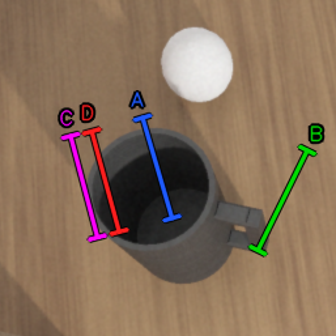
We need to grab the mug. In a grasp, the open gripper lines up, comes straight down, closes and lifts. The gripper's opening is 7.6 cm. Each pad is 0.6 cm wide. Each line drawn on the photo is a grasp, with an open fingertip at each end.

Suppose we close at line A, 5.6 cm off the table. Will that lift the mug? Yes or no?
Yes
